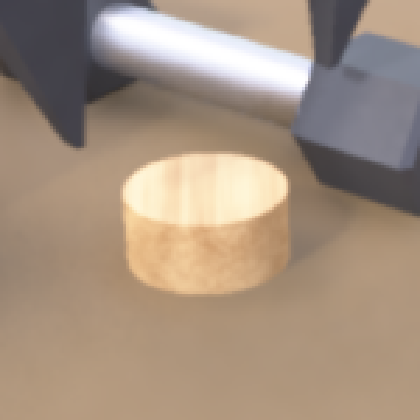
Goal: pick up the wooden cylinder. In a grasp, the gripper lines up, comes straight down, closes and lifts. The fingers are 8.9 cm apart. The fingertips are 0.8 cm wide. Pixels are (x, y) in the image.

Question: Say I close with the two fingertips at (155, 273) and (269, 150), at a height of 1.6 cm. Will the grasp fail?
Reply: No.
